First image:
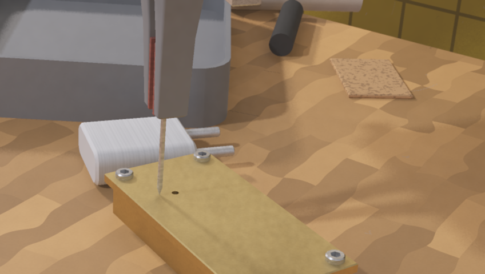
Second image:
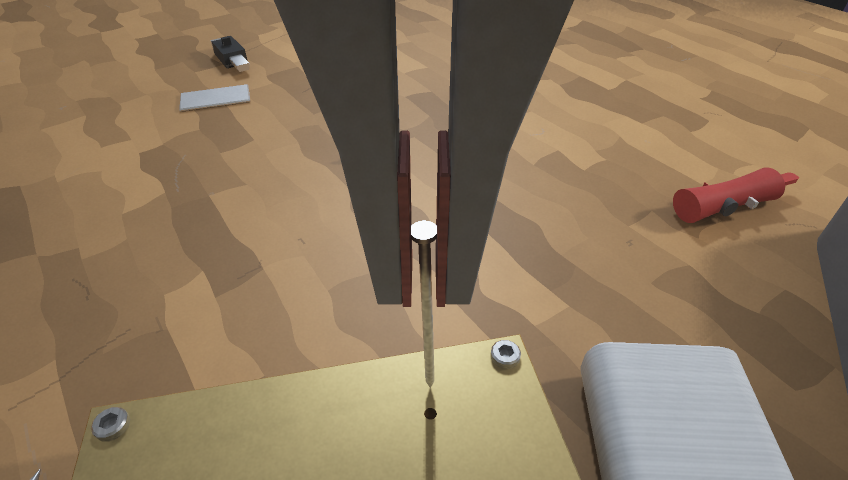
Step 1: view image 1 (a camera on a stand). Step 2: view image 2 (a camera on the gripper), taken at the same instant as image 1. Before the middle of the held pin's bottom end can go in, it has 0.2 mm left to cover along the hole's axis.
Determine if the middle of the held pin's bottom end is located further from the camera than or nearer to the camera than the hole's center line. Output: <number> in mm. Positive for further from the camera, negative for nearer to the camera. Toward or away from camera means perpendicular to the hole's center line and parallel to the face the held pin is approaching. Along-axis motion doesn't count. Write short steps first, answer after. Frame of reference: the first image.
The first image: tip at (159, 194), hole at (175, 192)
The second image: tip at (430, 387), hole at (430, 413)
Let g be the gap along the axis, d the offset away from the first image's camera, and s the offset to the right in the first image
s ≈ -5.7 mm
In the first image it looks -0.8 mm out along the axis: 0.88 g + 0.48 d = -0.8
In the second image it looks -0.1 mm across the axis (right is positive): 0.95 d - 0.31 s = -0.1
Solving: g = 0.2 mm, d = -2.0 mm
=> -2.0

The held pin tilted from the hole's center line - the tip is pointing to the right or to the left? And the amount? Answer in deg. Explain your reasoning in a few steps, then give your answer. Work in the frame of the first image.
Tip at (159, 194)
20 mm back along its center line: (162, 145)
If it were straight, that would be at (161, 144)
The difference has a component of 0.9 px to the right
At about 2.84 px/mm, that's 0.9 / 2.84 = 0.3 mm
Its top leans asin(0.3 / 20) = 1° that way, so its tip points to the left
=> 1 degree left

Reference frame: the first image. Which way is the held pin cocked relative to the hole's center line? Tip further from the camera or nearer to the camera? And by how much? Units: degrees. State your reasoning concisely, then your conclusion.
If it were straight, the held pin would be seen about 62° from end-on
It's seen about 60° from end-on
Its top leans 62 - 60 = 2° nearer to the camera, so its tip points further from the camera
=> 2 degrees further

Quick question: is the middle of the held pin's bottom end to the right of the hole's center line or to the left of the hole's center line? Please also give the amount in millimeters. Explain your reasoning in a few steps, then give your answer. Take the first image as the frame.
Tip at (159, 194), hole at (175, 192)
Gap along the axis ≈ 0.2 mm
Pushed straight in, it lands at (159, 194)
Its miss has a component of 15.8 px to the left
Scale that way ≈ 2.76 px/mm
Offset = 15.8 / 2.76 = 5.7 mm
=> 5.7 mm left

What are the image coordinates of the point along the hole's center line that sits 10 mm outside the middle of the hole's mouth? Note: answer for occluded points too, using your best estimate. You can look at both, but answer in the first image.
(176, 168)

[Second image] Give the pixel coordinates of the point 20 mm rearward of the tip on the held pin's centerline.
(427, 330)

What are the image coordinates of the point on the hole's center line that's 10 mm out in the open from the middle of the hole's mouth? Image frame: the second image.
(430, 387)

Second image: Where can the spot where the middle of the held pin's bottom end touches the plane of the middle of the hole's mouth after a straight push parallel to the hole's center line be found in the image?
(430, 387)

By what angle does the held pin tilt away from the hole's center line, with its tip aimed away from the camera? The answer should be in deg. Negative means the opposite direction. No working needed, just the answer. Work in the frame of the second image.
0

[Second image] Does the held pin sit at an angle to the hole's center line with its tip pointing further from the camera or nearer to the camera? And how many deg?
0 degrees
